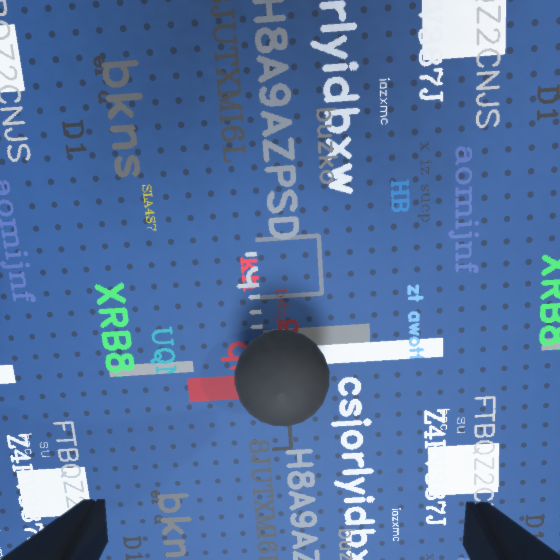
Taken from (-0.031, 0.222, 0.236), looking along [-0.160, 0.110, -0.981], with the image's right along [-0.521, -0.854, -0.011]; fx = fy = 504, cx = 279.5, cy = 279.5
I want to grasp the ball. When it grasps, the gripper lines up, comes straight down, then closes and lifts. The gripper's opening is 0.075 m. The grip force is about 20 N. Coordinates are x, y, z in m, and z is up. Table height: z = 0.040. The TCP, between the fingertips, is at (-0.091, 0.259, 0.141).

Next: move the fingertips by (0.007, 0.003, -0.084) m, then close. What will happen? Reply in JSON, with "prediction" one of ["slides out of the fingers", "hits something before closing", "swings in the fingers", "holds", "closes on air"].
{"prediction": "holds"}

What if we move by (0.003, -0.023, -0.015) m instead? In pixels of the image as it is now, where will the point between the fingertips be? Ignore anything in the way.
(361, 421)

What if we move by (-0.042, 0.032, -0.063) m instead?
(270, 536)
